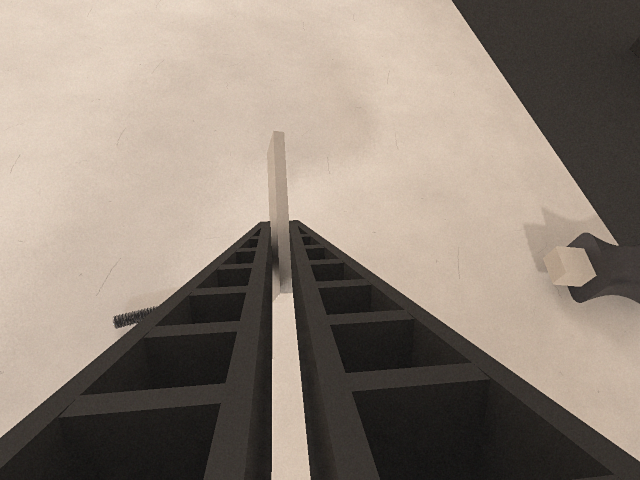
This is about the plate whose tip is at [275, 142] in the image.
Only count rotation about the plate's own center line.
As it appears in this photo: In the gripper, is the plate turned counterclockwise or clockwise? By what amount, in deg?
11.9 degrees clockwise
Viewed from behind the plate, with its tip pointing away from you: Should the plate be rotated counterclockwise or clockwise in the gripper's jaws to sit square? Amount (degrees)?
11.9 degrees counterclockwise
